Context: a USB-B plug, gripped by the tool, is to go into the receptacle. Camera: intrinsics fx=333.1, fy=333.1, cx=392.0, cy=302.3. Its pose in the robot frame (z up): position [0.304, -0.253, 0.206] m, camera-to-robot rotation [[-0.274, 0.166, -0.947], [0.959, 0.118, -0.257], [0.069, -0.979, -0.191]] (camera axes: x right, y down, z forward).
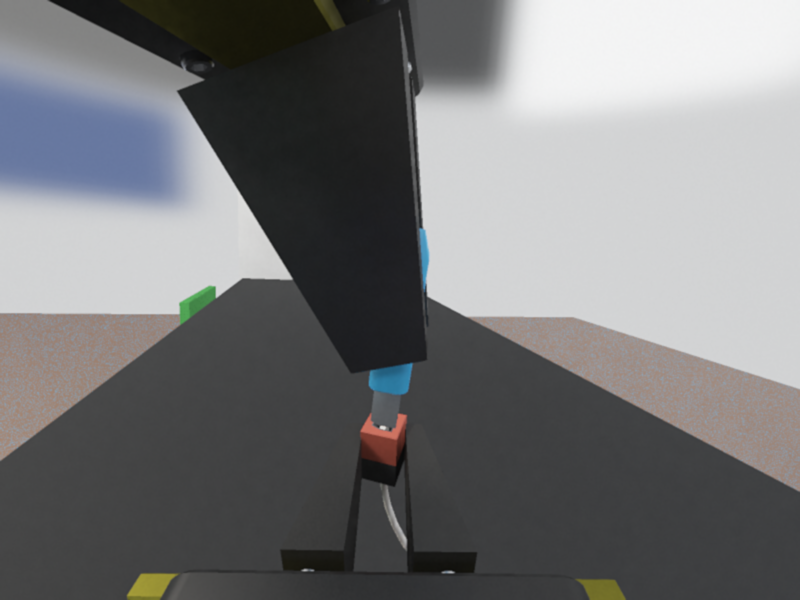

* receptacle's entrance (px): (384, 422)
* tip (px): (384, 417)
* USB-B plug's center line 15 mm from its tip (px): (391, 371)
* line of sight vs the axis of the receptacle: 53 deg
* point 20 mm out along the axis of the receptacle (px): (385, 379)
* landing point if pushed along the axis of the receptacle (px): (382, 498)
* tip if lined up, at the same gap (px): (386, 358)

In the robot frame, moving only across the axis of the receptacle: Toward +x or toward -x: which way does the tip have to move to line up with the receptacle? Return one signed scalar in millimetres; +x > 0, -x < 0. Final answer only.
-34.7

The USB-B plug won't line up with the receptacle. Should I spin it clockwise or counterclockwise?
Spin it 10° clockwise.

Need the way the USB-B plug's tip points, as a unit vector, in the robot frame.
[-0.11, -0.09, -0.99]

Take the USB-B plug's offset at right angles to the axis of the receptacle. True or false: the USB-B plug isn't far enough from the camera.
True

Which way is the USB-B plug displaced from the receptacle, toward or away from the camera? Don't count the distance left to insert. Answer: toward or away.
toward

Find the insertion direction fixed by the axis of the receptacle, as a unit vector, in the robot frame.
[-0.12, 0.00, -0.99]

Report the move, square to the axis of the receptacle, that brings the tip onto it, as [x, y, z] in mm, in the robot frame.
[-34.7, -10.4, 4.0]

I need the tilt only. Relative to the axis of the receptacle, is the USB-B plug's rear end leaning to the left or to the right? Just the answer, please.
right

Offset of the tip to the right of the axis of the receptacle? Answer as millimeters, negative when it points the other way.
0.0
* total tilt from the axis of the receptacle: 6 deg
